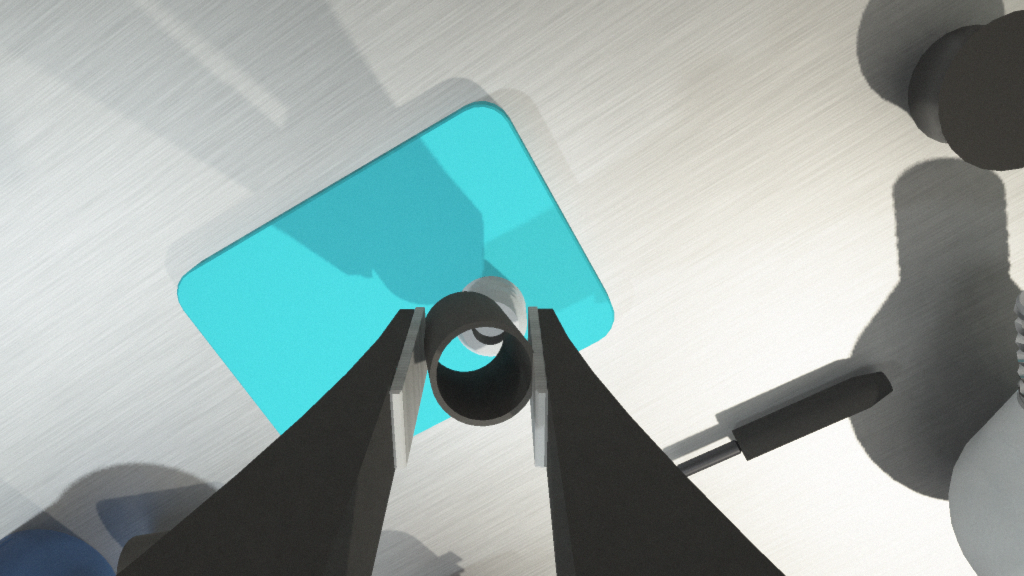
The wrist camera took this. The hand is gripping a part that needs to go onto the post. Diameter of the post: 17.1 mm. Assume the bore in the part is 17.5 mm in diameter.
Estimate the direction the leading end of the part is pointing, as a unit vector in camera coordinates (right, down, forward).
[-0.16, -0.16, 0.97]
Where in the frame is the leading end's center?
(465, 334)
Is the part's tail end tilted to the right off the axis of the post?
yes
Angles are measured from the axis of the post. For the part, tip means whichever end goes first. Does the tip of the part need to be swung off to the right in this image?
Yes.
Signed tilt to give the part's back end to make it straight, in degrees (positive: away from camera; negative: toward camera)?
+11°
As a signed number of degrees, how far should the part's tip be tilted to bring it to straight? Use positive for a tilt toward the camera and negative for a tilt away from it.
+11°
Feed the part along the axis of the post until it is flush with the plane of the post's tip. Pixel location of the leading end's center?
(466, 327)
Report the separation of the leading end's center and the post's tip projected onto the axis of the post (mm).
3.6 mm
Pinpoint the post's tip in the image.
(490, 328)
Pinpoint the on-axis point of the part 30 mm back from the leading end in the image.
(482, 369)
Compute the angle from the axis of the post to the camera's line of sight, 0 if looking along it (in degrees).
23 degrees
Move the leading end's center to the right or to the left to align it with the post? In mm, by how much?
right, 5.5 mm
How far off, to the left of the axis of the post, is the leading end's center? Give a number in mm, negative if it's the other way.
5.5
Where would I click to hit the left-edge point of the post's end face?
(461, 325)
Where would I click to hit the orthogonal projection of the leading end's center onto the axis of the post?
(490, 334)
